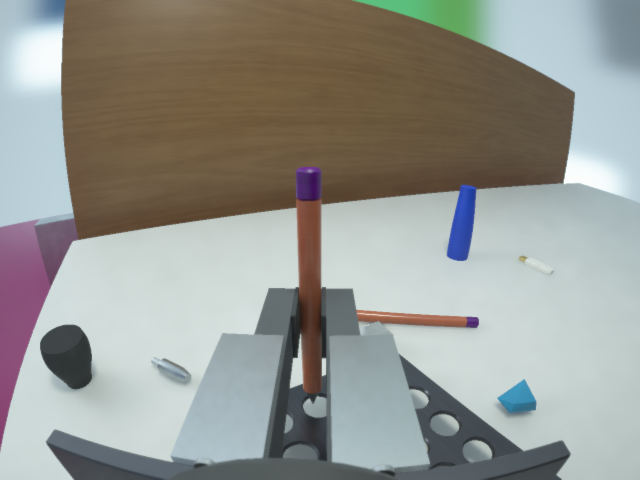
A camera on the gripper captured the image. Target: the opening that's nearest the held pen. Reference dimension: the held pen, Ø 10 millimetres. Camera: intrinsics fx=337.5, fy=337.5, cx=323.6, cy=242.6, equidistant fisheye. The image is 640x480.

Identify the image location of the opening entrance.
(318, 404)

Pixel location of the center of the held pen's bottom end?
(313, 403)

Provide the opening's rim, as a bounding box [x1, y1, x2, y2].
[303, 394, 333, 416]

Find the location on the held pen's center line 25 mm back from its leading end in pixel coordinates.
(312, 369)

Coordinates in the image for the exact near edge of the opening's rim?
(318, 416)

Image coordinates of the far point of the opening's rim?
(318, 394)

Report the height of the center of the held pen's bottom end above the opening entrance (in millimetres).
1.4

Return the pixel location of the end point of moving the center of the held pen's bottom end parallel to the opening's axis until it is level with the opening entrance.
(313, 404)

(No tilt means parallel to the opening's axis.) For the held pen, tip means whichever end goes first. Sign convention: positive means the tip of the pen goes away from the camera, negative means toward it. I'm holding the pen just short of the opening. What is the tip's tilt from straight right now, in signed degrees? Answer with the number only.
-3

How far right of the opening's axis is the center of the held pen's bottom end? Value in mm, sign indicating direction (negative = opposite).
-2.9

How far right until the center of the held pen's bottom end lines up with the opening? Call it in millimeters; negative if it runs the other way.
+2.9

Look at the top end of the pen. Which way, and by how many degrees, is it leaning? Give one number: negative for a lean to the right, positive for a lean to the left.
+2°
